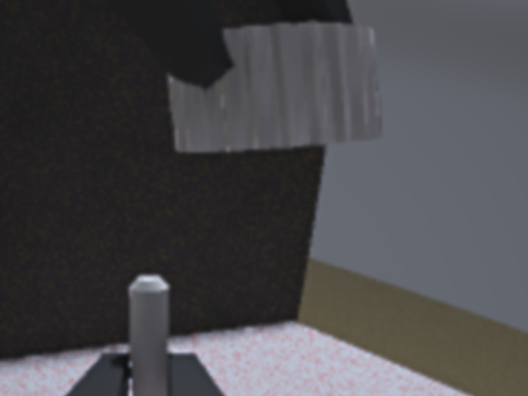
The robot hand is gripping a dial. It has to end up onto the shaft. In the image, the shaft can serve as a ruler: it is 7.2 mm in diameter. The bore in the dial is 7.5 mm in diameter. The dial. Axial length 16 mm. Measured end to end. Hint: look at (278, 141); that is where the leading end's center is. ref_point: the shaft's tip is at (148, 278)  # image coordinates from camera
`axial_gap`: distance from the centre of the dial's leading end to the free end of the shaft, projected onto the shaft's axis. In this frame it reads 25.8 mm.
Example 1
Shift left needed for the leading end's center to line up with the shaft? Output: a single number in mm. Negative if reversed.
21.1
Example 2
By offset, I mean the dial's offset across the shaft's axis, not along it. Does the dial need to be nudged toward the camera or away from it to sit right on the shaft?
Away from it
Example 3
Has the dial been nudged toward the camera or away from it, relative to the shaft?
Toward it
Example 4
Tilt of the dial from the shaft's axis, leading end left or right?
Right
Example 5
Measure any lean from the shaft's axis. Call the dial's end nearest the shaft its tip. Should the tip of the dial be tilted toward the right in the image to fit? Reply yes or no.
no
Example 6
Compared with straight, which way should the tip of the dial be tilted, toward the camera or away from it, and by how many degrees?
Toward the camera, 2°
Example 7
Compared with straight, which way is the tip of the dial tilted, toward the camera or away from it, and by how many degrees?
Away from the camera, 2°
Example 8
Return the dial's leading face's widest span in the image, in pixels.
189
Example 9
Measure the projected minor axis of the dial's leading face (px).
12
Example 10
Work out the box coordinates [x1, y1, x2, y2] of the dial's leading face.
[184, 133, 373, 151]
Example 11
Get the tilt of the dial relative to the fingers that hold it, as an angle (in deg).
32
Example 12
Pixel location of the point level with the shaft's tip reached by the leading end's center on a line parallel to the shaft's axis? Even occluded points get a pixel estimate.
(273, 309)
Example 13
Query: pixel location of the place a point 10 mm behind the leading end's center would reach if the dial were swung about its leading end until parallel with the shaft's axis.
(279, 74)
